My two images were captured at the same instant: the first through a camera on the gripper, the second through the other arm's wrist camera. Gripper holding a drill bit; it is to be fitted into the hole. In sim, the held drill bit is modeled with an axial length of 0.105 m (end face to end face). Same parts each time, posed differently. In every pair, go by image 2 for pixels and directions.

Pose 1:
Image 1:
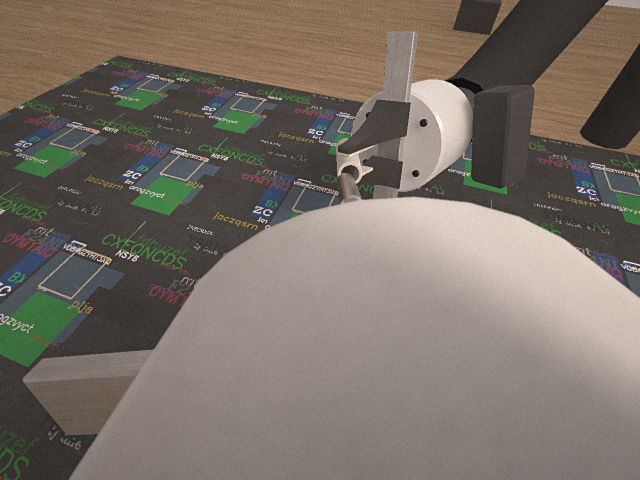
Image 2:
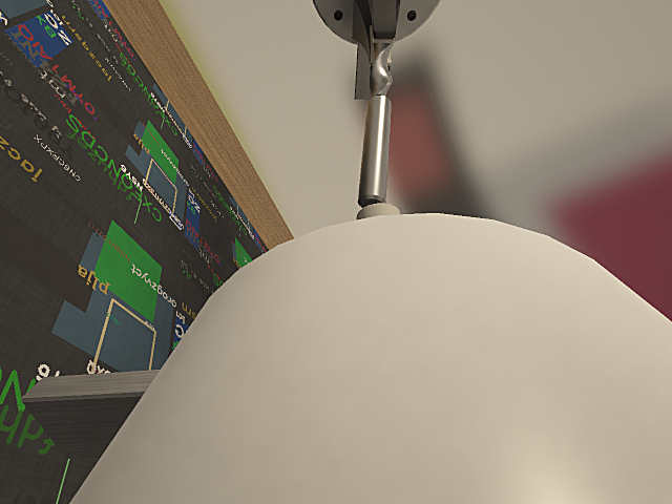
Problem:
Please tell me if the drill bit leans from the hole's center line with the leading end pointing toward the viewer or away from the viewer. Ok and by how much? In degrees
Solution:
Away, 1.1 degrees
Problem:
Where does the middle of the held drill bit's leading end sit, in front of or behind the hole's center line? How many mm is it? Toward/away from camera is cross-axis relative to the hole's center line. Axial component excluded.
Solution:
Behind, 3 mm
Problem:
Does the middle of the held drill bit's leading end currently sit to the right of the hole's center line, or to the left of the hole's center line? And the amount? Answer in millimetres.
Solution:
Left, 2 mm
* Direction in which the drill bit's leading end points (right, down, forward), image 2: [-0.12, 0.90, -0.41]

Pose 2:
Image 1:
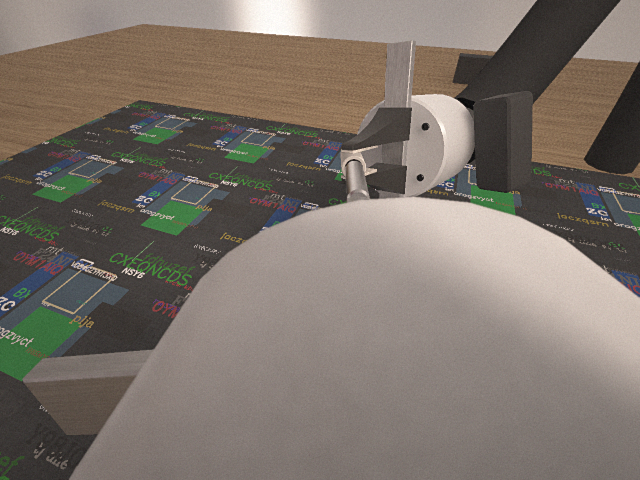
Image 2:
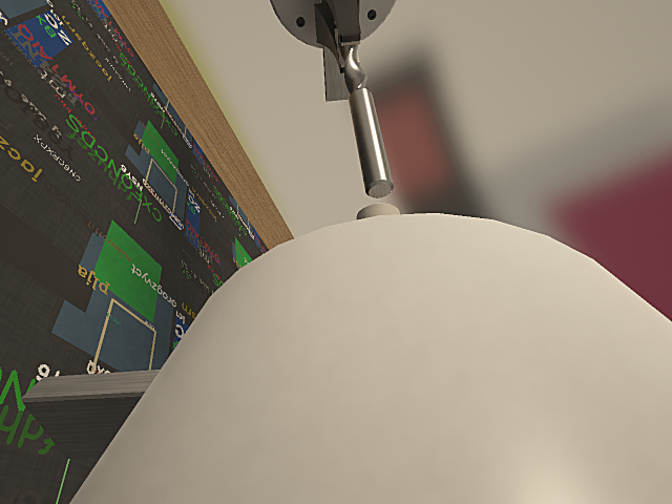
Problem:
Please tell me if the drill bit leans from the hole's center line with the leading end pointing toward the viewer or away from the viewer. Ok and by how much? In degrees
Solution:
Toward, 0.6 degrees
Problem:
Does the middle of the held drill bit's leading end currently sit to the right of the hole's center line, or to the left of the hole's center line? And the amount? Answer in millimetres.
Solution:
Right, 1 mm
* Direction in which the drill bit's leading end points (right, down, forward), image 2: [0.09, 0.87, -0.48]
